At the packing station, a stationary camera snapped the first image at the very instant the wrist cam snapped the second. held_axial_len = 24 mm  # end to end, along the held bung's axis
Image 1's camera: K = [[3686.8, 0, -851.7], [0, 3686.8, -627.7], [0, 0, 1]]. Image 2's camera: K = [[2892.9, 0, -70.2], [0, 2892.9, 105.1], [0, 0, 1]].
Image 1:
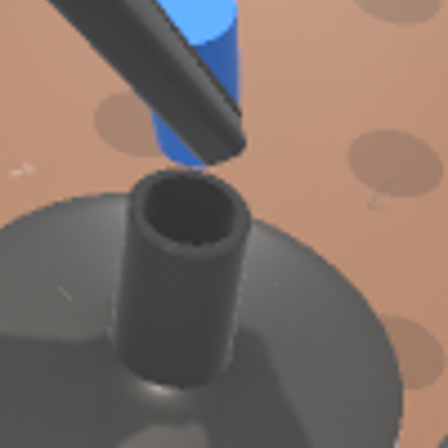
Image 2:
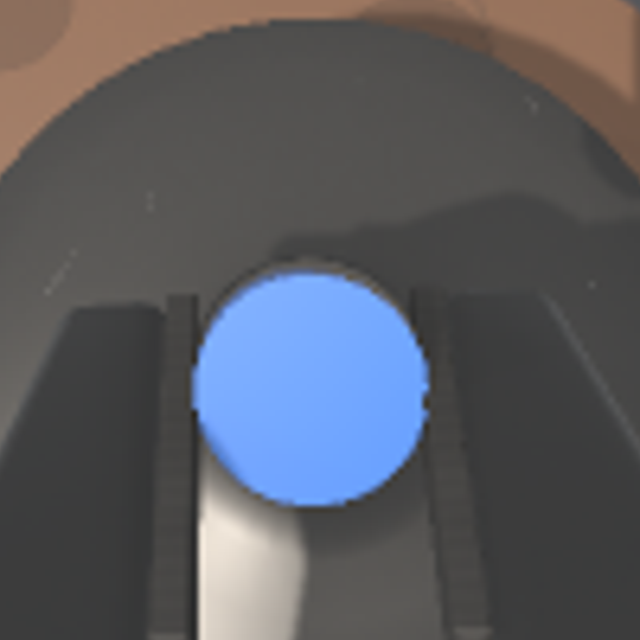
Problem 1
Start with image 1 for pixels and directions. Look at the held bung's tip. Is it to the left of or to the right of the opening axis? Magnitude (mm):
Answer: 0.3 mm left

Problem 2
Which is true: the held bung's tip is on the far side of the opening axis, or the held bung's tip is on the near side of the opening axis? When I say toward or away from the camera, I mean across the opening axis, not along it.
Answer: far side

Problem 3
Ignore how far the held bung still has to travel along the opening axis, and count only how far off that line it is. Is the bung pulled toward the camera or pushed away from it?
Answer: pushed

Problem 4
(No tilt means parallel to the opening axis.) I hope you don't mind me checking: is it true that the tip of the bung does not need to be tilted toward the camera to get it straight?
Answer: No

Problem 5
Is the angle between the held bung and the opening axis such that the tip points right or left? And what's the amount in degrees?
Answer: 9° right

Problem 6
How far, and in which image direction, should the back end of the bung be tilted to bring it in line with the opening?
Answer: 9° to the right
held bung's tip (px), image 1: [197, 136]
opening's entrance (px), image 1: [189, 210]
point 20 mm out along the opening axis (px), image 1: [205, 96]
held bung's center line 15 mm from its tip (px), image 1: [189, 54]
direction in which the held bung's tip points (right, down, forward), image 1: [0.23, 0.78, 0.58]
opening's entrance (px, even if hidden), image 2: [308, 370]
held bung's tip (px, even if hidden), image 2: [293, 353]
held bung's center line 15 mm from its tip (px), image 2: [304, 375]
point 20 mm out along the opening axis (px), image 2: [303, 339]
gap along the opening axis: 12.4 mm
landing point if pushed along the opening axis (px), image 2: [297, 371]
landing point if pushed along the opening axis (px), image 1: [187, 205]

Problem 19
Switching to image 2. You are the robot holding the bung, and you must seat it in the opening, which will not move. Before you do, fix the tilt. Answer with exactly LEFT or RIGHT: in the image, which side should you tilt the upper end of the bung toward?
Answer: LEFT
